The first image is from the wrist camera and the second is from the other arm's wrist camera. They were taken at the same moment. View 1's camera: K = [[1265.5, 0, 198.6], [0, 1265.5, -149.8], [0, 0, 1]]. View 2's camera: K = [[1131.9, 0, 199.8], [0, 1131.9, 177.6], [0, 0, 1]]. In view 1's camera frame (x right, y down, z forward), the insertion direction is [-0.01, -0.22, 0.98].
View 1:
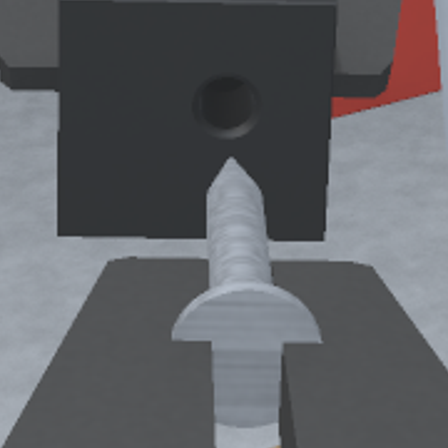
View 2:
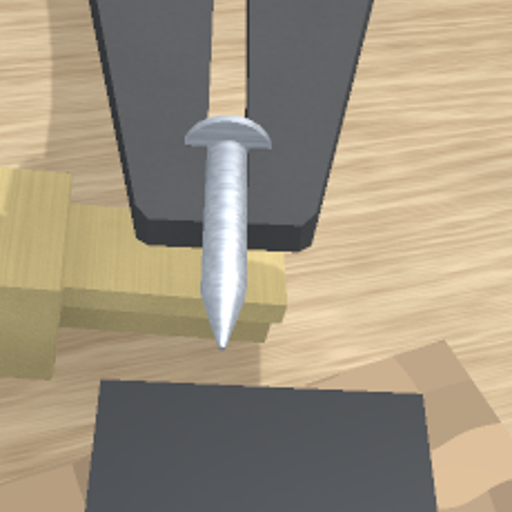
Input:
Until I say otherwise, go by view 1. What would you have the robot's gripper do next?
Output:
It's lined up and straight, so push it straight in.
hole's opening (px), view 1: (227, 106)
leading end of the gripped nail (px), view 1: (231, 161)
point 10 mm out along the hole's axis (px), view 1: (230, 156)
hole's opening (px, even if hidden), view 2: (219, 453)
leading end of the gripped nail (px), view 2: (222, 348)
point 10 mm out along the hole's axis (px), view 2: (221, 357)
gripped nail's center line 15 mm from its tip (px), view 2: (225, 228)
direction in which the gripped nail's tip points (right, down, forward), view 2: [-0.03, 0.70, -0.72]
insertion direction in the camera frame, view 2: [-0.03, 0.70, -0.72]
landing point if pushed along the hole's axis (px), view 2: (219, 453)
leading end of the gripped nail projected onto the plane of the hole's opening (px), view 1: (227, 106)
